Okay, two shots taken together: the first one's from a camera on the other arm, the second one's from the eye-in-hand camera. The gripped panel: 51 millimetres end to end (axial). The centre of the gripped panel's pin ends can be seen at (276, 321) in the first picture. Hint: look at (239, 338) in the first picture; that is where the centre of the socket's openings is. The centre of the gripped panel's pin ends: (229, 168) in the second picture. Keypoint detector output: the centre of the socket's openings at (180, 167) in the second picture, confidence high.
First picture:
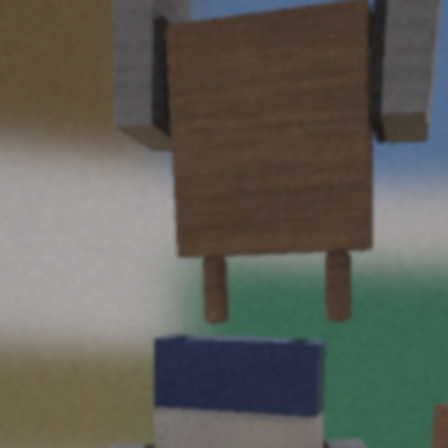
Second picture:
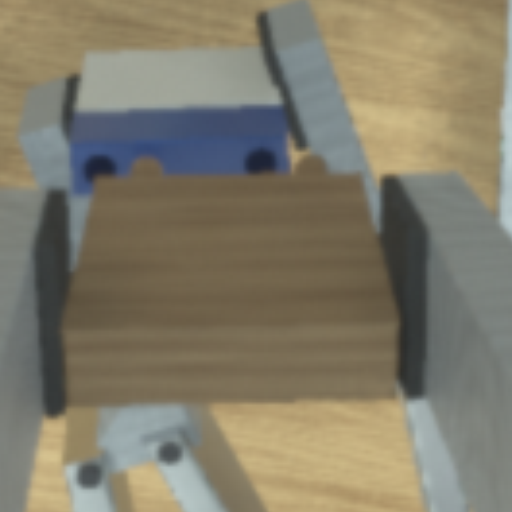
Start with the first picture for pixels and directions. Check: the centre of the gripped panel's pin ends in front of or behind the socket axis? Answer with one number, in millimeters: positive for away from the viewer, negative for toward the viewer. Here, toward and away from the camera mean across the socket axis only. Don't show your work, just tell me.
-0.7

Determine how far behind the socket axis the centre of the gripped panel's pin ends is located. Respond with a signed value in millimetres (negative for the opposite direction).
-0.7

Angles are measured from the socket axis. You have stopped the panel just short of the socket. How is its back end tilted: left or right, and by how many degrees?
Left, 3°

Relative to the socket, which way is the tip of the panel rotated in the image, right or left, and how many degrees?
Right, 3 degrees

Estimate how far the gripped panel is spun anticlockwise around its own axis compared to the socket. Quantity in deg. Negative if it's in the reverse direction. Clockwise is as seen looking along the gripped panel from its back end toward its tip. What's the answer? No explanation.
0
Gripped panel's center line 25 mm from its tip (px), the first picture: (272, 178)
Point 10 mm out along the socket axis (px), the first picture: (240, 283)
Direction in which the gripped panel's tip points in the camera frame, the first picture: [0.04, 0.98, 0.19]
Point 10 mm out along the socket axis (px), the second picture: (182, 196)
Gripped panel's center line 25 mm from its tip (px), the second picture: (230, 250)
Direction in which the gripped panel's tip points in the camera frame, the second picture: [-0.02, -0.35, 0.94]
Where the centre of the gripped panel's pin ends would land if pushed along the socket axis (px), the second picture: (228, 159)
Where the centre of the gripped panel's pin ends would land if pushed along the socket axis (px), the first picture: (275, 339)
